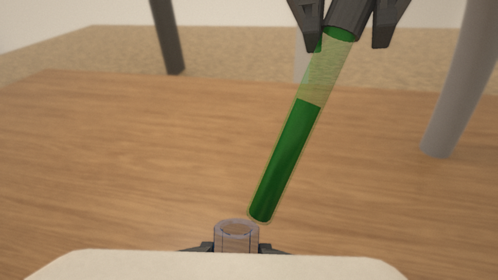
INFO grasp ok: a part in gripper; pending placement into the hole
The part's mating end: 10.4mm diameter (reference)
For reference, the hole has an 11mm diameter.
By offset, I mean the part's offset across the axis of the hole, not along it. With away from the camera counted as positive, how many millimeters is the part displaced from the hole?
-3 mm

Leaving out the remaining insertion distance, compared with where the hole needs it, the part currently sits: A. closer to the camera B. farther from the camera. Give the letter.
A

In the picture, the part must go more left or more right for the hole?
More left

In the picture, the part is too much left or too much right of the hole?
Too much right

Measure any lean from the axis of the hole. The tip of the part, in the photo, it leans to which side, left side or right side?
left

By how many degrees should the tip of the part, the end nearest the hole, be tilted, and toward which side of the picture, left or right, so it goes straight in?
20° to the right

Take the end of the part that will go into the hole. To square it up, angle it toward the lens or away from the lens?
Toward the lens
